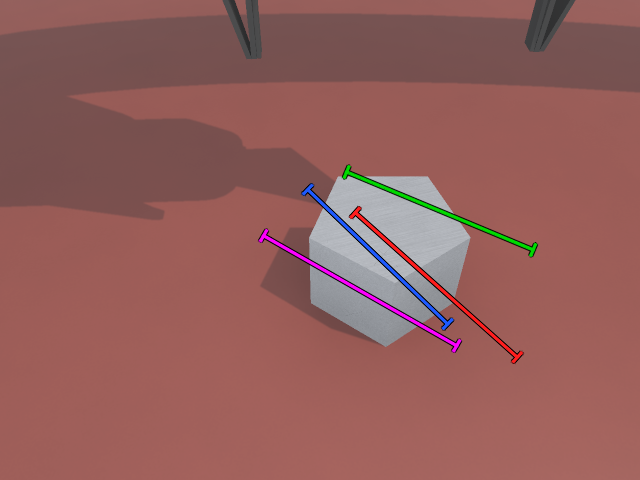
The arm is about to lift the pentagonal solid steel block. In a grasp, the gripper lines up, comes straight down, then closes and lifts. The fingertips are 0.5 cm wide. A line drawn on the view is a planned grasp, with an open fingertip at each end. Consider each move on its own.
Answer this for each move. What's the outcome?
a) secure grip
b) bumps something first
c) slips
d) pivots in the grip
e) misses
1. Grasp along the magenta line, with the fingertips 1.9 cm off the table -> a
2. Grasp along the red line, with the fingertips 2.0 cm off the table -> b
